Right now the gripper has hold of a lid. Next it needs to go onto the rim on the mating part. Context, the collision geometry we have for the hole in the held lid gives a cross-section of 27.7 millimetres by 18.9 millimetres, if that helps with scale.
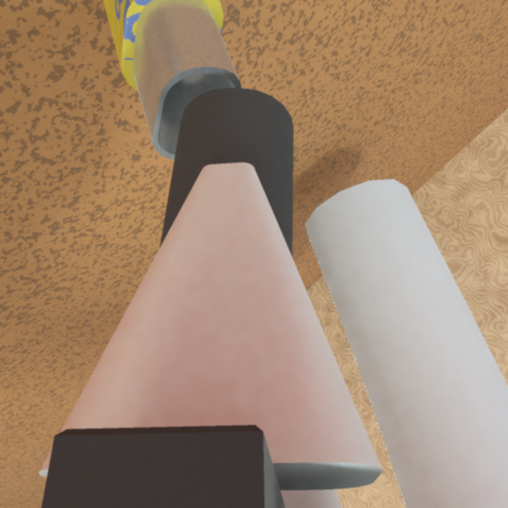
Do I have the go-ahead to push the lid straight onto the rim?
No. Swing the lid's back end 18.9° right and 6.4° farther from the camera, pivoting on its leading end. Roll it 18.5° clockwise, as seen from its back end. Move the lid 6.4 mm left and 2.8 mm closer to the camera. Then slide it straight on.
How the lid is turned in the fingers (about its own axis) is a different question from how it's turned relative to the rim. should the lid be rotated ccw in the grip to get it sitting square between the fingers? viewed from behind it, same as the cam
yes
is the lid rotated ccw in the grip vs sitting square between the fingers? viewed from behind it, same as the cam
no
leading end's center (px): (238,146)
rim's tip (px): (196,118)
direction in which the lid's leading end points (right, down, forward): [0.06, -0.85, 0.52]
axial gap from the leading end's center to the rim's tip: 8.6 mm
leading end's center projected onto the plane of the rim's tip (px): (227,116)
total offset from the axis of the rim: 7.0 mm
